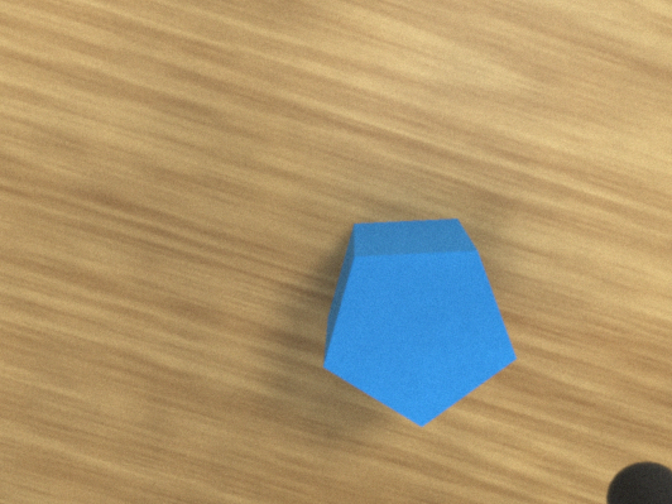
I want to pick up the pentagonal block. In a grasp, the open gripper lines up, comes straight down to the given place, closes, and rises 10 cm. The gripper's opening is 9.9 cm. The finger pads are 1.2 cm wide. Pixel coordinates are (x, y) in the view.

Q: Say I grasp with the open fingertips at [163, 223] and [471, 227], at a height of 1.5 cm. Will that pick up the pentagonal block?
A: No.
